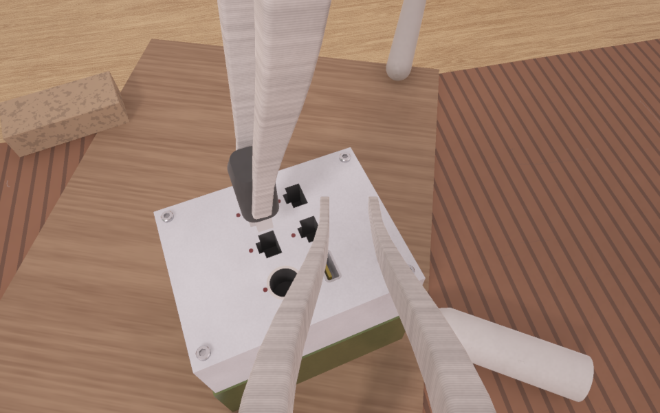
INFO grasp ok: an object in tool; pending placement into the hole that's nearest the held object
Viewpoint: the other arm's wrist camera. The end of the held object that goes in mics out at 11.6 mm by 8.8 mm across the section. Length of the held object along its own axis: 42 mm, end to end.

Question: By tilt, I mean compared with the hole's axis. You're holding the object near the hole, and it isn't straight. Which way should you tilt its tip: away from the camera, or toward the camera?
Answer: toward

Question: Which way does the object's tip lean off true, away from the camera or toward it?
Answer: Away

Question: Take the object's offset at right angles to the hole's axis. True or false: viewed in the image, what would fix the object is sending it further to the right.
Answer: True

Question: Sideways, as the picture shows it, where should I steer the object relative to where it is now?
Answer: Further right

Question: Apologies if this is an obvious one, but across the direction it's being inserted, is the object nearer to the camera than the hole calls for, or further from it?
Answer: further

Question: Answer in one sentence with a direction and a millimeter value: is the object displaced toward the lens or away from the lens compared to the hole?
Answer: It is displaced 5.0 mm away from the lens.

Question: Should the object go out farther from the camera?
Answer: No
